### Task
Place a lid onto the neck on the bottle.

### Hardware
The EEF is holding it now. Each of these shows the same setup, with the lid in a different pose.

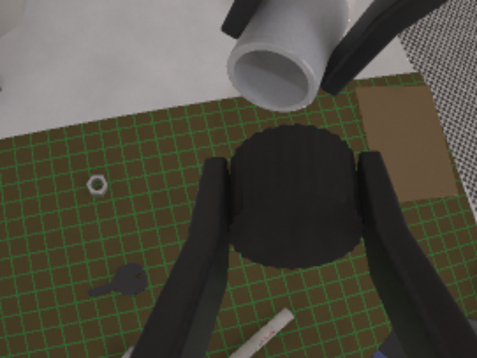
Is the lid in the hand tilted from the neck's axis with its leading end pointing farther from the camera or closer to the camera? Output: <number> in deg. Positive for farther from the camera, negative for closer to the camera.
+8

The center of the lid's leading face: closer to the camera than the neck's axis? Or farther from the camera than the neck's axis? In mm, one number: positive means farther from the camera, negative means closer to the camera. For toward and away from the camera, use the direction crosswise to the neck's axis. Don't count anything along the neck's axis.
+4.6

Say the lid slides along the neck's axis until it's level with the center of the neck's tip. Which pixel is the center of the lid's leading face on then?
(313, 107)

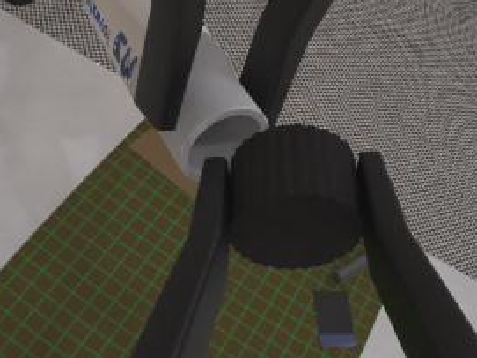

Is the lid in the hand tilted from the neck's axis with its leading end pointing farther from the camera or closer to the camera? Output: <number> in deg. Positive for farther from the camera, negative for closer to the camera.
+12

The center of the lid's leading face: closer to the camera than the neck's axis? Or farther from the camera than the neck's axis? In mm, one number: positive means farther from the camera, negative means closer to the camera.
+6.3

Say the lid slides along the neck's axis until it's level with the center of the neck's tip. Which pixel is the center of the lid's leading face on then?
(267, 133)

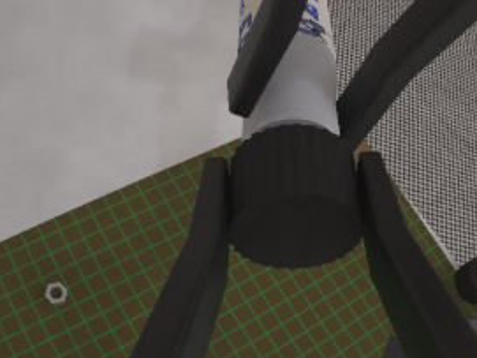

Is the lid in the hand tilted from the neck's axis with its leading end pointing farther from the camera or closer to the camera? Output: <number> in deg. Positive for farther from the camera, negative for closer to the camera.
0

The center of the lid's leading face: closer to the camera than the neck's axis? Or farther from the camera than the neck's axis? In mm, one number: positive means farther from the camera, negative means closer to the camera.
0.0

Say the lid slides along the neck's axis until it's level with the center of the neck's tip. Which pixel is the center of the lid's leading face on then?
(291, 152)

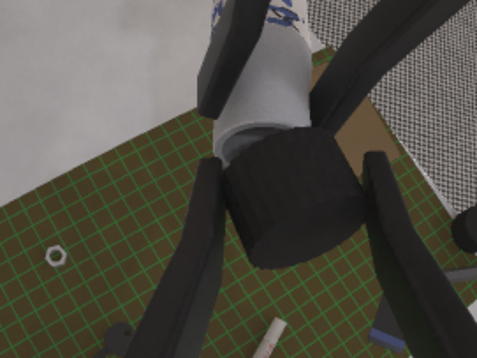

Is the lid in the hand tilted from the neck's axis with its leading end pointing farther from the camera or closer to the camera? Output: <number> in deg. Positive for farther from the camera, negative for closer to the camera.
-1

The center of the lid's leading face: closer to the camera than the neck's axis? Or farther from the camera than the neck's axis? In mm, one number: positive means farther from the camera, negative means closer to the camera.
-0.8

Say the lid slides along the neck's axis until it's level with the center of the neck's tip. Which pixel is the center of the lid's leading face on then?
(277, 148)

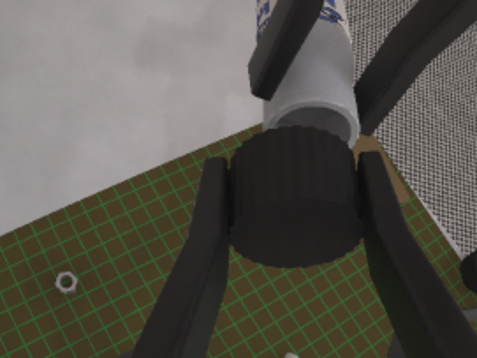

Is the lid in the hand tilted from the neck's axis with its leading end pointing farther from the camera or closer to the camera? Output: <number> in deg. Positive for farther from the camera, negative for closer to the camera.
-2

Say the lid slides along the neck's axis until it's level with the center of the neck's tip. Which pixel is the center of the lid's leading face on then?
(290, 135)

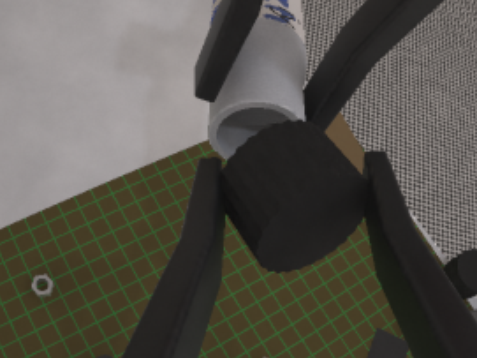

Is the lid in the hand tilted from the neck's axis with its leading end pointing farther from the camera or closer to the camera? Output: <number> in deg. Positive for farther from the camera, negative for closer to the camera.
+3

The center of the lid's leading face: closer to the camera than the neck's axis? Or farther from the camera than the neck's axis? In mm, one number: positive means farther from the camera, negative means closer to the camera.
+2.5

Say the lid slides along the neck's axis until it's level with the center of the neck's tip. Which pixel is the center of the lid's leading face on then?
(272, 142)
